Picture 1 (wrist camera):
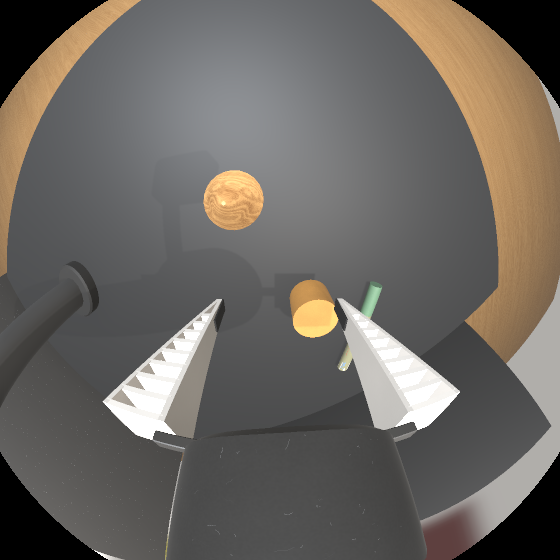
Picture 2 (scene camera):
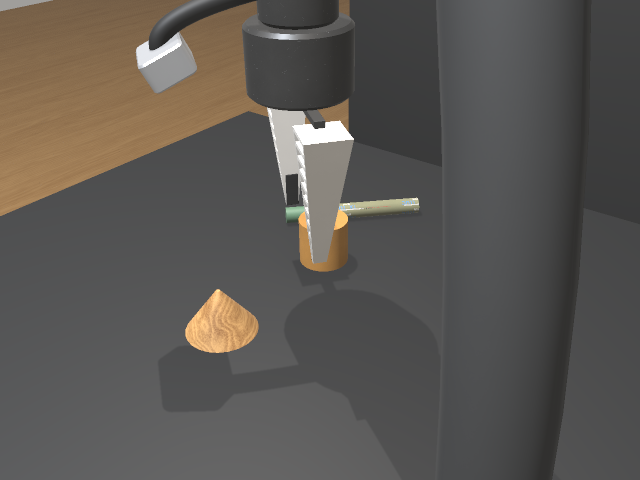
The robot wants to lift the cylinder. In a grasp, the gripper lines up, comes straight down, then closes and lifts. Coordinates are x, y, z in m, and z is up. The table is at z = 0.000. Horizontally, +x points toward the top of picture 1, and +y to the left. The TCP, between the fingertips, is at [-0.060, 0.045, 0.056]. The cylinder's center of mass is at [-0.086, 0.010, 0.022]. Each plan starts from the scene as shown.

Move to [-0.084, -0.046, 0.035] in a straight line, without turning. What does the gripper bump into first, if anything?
The cylinder

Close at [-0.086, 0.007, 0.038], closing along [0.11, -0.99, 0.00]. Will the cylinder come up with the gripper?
Yes

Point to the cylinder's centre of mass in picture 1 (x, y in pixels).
[312, 307]

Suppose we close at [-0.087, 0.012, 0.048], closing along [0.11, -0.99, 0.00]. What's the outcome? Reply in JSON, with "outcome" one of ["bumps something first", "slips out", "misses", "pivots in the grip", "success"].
{"outcome": "misses"}

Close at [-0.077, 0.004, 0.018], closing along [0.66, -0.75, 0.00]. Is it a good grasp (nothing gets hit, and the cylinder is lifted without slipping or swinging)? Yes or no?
Yes

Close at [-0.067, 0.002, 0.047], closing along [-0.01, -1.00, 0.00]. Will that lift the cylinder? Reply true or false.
false

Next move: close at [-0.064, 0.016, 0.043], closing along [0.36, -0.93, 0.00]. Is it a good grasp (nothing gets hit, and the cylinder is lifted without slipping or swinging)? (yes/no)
no

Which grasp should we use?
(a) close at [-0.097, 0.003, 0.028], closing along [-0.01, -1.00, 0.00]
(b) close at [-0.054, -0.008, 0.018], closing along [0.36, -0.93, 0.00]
(a)

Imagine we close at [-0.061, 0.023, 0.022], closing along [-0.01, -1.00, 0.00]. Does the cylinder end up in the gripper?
No

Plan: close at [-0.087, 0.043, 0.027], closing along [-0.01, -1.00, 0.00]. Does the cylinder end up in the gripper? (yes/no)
no
